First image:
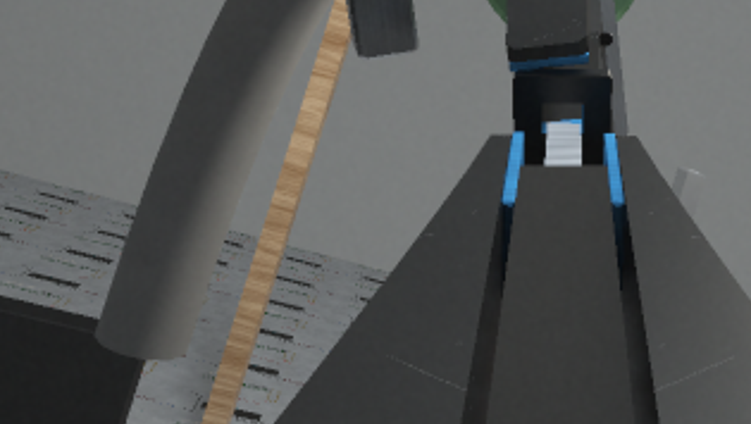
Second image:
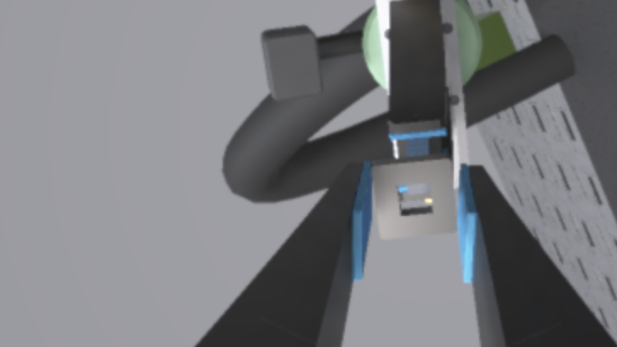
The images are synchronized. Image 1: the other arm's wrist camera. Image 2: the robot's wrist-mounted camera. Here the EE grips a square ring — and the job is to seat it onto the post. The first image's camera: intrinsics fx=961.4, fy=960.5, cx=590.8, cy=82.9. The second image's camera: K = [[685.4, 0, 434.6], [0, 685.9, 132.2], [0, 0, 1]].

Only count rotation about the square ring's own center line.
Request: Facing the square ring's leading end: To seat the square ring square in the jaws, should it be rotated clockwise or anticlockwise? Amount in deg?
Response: 7° anticlockwise
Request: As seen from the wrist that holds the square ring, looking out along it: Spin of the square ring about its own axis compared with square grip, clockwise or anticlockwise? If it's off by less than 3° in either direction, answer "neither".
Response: Anticlockwise
